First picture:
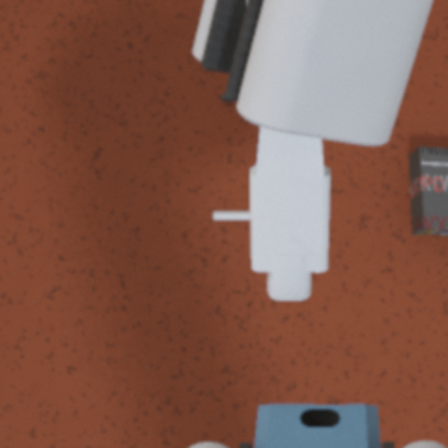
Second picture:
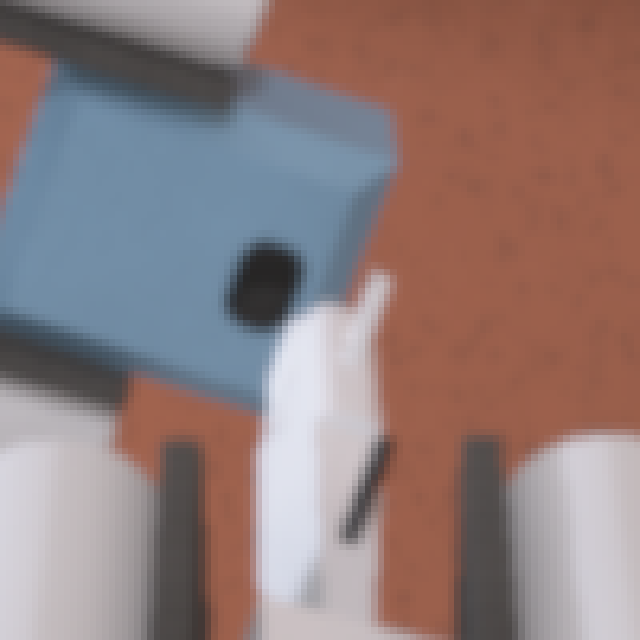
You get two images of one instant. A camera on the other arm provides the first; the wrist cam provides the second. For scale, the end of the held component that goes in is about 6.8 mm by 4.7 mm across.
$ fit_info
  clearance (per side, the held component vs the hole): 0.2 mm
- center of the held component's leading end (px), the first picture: (289, 293)
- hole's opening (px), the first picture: (320, 418)
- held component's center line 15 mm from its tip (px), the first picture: (289, 207)
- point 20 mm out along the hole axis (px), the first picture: (319, 324)
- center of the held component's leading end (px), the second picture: (313, 361)
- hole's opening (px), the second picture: (264, 286)
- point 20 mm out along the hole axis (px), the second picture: (263, 390)
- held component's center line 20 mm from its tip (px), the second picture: (319, 499)
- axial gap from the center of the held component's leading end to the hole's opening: 25.0 mm
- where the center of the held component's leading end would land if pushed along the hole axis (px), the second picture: (308, 234)
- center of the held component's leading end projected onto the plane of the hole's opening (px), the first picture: (293, 412)
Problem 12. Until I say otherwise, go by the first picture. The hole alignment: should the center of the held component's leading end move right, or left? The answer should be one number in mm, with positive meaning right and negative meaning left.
4.7
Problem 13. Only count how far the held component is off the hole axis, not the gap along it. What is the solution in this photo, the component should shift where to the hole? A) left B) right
B
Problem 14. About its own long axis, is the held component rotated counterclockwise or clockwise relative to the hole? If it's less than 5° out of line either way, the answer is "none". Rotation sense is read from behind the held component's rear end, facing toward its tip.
none
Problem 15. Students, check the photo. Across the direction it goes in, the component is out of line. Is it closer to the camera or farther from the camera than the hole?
Farther
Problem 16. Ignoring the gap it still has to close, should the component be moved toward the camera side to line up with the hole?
Yes
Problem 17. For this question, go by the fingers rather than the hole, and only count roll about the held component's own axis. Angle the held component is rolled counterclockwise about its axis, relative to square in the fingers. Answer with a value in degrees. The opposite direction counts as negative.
-19.0
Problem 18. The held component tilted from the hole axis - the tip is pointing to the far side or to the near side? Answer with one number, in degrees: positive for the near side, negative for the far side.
0.8
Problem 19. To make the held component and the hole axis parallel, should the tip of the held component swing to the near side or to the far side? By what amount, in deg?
0.8° to the far side
